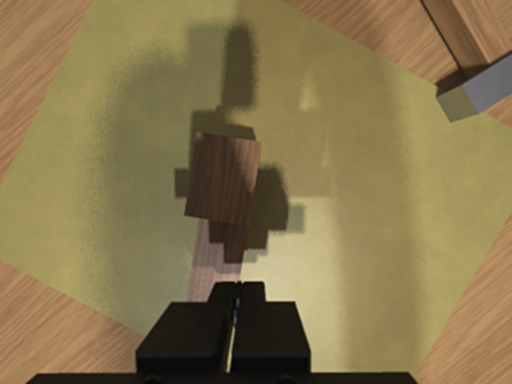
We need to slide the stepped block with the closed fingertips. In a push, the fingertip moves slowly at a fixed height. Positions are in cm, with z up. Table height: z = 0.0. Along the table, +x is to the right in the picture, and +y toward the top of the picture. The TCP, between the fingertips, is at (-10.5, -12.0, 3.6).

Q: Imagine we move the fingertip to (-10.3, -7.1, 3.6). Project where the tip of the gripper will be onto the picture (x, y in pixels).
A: (244, 206)

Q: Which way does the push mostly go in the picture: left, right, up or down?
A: up

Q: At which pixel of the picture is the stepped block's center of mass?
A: (223, 214)

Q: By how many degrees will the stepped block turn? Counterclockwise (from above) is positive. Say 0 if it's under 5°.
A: 10

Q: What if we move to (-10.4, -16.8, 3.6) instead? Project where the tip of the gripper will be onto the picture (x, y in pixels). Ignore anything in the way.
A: (241, 377)

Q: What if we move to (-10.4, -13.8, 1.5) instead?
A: (243, 306)
